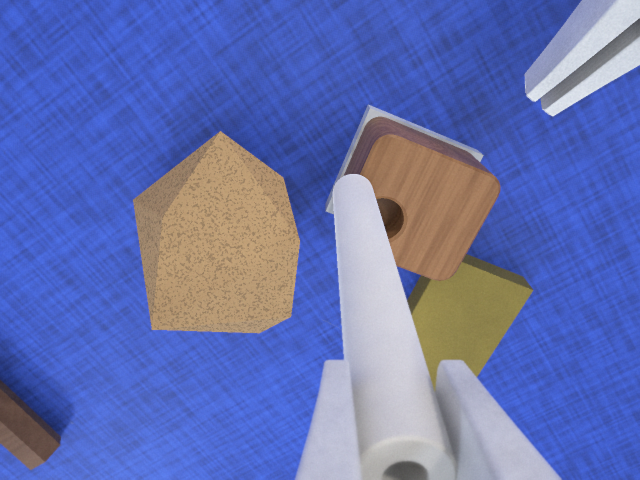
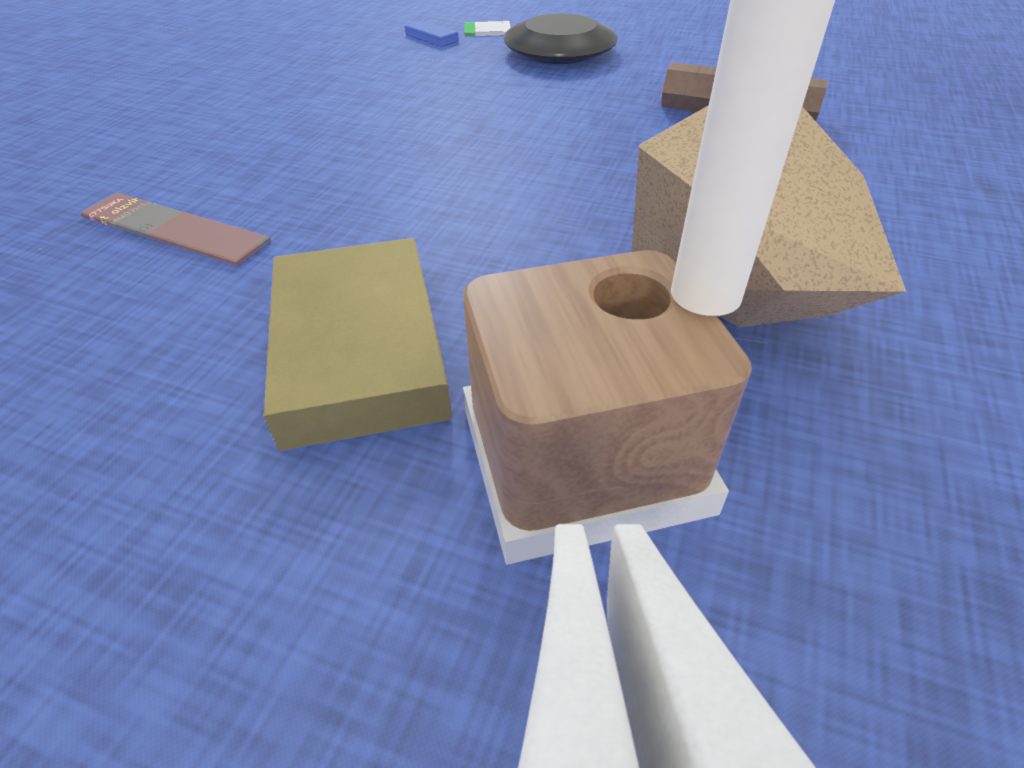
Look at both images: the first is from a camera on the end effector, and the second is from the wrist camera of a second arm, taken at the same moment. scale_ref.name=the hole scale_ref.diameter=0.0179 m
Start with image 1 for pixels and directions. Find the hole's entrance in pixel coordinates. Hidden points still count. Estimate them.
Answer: (381, 220)
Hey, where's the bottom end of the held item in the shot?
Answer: (352, 193)
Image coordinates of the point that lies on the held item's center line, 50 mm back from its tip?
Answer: (362, 245)
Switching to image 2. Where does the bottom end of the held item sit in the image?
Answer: (706, 293)
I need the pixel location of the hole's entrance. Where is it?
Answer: (632, 291)
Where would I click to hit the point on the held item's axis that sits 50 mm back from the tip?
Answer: (766, 56)
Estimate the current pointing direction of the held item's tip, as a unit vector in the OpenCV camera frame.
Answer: [0.01, 0.70, 0.71]
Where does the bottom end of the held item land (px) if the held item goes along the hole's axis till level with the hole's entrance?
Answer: (705, 297)
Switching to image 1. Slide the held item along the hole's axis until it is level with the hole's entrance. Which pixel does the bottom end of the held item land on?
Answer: (352, 192)
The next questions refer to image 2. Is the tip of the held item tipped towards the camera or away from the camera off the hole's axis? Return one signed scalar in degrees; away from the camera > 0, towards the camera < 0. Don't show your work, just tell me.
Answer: 0
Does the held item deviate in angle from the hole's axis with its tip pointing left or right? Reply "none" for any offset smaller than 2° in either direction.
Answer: none
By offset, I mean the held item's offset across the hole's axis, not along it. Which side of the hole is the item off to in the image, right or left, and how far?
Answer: Right, 16.2 mm
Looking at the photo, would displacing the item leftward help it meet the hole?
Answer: Yes
